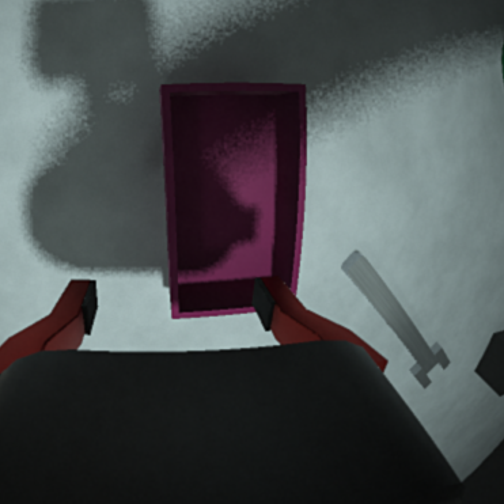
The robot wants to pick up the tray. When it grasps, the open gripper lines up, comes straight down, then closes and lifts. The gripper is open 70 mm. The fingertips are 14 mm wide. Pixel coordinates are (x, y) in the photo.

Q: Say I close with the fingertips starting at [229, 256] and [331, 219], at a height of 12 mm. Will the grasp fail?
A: No
